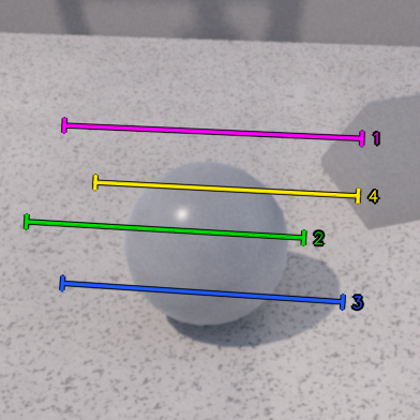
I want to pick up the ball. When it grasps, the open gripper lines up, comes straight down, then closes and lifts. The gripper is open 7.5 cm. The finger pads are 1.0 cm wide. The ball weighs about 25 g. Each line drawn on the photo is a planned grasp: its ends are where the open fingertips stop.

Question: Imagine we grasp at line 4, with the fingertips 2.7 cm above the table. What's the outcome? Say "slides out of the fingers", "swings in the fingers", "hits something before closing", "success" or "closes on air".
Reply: slides out of the fingers
